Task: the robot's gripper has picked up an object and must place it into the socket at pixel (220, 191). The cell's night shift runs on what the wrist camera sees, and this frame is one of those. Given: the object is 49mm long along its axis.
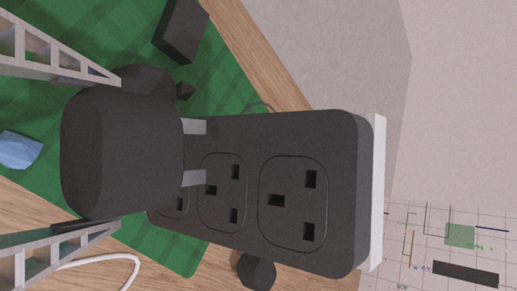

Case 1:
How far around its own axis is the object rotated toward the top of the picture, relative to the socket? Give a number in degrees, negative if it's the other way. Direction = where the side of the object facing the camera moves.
1

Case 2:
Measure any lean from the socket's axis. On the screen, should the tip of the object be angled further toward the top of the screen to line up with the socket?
No

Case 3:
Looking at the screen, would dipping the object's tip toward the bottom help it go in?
Yes

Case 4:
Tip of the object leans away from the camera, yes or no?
Yes

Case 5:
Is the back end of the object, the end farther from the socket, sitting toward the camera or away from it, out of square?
Toward the camera
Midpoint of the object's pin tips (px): (189, 151)
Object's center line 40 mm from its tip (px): (105, 153)
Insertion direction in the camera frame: [0.61, 0.04, 0.79]
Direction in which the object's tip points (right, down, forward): [0.58, 0.00, 0.82]
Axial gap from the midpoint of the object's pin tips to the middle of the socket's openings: 21.4 mm
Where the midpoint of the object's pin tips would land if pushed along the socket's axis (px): (221, 152)
